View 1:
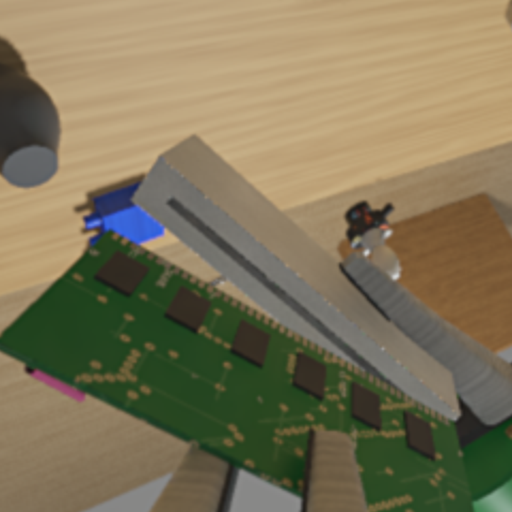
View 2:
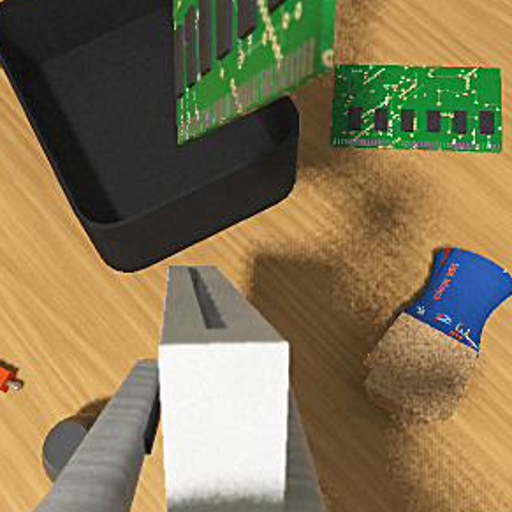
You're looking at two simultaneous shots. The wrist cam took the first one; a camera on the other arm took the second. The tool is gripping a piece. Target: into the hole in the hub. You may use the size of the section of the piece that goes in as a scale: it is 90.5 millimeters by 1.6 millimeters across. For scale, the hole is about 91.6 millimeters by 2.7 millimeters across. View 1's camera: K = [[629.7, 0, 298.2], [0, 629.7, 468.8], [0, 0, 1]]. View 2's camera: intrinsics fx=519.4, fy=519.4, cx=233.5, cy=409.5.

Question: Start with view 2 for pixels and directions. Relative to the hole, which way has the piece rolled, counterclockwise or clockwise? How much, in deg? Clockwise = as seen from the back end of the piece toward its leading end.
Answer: 10° counterclockwise
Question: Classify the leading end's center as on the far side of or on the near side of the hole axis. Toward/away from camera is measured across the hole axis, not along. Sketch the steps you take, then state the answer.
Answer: View 2: leading end at (224, 123), hole at (199, 285)
View 1: leading end at (293, 334), hole at (305, 314)
Let g be the gap along the axis, d the offset away from view 2's camera, and s the offset to the right in view 2
s ≈ 5.3 mm
In view 2 it looks 30.6 mm out along the axis: 0.99 g + 0.11 d = 30.6
In view 1 it looks -1.6 mm across the axis (right is positive): -0.86 d + 0.51 s = -1.6
Solving: g = 30.4 mm, d = 5.0 mm
=> Far side
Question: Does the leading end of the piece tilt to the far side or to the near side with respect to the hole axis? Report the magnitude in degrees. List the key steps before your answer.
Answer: If it were straight, the piece would be seen about 99° from end-on
It's seen about 97° from end-on
Its back end leans 99 - 97 = 2° to the near side, so its leading end points to the far side
=> 2° to the far side
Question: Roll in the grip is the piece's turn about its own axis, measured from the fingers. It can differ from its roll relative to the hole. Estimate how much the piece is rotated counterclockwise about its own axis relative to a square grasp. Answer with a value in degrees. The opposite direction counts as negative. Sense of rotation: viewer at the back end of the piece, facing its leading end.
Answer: -28
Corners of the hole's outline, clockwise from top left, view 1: (175, 198), (422, 408), (416, 413), (169, 206)
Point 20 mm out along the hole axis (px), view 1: (298, 345)
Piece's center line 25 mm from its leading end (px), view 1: (284, 388)
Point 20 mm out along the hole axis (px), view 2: (197, 178)
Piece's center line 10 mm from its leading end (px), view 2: (223, 62)
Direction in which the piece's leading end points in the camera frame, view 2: [0.00, 0.93, 0.38]
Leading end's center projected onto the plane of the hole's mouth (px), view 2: (225, 283)
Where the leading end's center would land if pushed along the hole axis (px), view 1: (306, 289)
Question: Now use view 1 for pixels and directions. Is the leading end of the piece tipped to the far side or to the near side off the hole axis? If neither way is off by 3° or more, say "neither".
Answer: neither
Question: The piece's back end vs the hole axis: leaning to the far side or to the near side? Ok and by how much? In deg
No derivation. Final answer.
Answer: 1° to the far side
